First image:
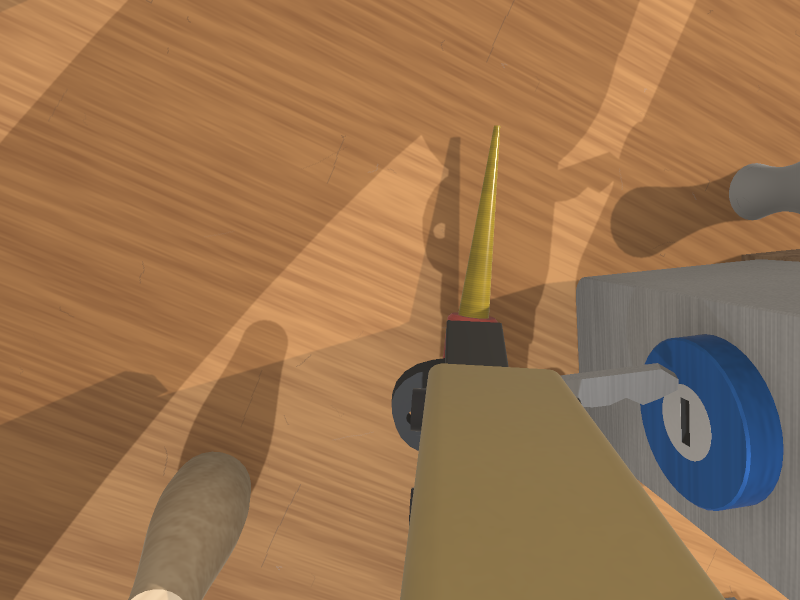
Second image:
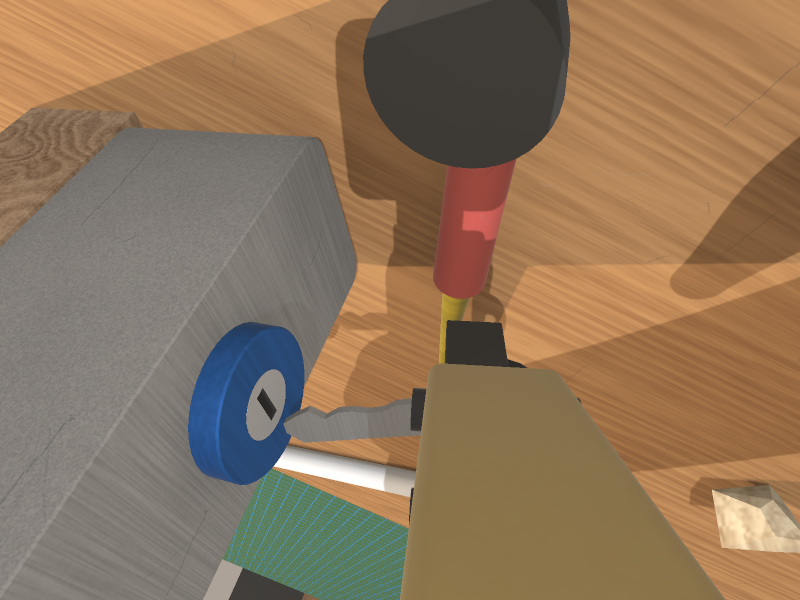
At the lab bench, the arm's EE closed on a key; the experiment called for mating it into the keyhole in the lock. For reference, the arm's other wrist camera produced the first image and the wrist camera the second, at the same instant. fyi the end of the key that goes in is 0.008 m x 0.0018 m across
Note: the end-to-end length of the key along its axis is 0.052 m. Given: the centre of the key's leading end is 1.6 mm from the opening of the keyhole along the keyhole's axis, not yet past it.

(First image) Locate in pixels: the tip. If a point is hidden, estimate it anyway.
(676, 381)

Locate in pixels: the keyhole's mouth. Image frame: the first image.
(685, 421)

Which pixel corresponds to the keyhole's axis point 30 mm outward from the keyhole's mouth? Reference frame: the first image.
(528, 443)

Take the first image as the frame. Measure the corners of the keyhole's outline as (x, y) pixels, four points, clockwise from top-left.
(680, 397), (689, 401), (690, 447), (681, 442)

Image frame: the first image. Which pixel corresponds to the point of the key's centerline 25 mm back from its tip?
(536, 398)

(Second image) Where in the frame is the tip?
(286, 425)

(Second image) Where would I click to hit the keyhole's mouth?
(267, 404)

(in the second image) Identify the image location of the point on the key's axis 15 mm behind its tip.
(356, 420)

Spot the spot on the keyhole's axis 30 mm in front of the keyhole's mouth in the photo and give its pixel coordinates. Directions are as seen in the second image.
(412, 436)

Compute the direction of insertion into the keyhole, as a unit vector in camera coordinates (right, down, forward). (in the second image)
[-0.94, -0.14, 0.30]

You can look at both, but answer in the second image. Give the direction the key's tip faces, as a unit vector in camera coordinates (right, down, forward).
[-0.97, 0.11, 0.21]

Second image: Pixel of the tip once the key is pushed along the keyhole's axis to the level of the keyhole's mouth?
(279, 423)

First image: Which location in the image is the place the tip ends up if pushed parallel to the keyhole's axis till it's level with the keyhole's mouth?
(684, 380)

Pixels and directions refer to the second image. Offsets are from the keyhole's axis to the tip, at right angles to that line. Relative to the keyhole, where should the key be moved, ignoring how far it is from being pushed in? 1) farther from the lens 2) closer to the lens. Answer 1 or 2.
2

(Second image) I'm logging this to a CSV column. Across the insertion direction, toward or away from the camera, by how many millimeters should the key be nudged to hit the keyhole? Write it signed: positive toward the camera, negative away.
7.2

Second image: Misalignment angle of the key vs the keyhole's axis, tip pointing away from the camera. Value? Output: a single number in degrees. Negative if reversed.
-1

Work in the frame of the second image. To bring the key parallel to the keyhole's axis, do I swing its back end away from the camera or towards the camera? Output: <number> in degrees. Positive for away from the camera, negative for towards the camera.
-1

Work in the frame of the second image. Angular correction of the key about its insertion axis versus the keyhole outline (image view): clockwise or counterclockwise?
counterclockwise

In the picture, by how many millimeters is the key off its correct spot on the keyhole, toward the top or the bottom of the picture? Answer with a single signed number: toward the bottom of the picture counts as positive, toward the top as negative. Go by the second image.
+3.1 mm

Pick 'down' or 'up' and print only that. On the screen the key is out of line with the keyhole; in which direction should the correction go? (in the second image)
up
